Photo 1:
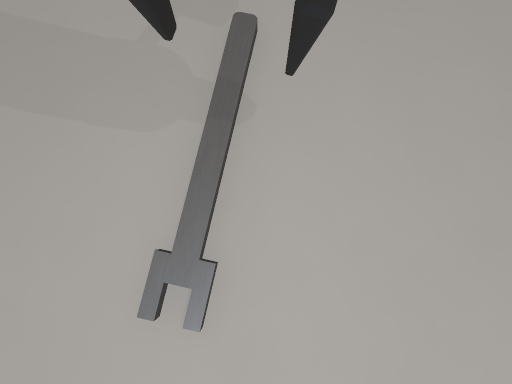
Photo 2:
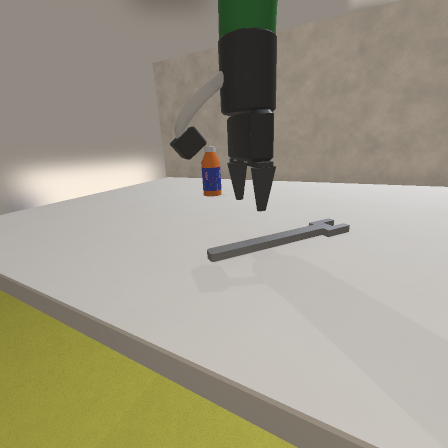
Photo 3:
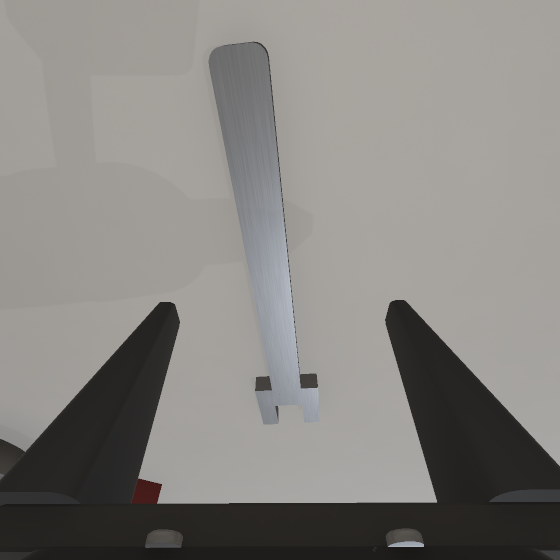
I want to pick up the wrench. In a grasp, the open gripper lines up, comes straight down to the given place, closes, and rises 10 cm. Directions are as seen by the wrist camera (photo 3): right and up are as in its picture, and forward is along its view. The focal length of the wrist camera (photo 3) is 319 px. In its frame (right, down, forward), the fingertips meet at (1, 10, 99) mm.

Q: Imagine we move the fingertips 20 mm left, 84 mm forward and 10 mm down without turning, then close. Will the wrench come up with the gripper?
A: Yes.

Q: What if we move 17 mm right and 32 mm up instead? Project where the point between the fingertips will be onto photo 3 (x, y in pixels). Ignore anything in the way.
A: (335, 209)

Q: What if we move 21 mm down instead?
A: (282, 378)

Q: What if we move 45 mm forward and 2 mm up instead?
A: (281, 298)

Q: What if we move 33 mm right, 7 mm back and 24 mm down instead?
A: (396, 398)
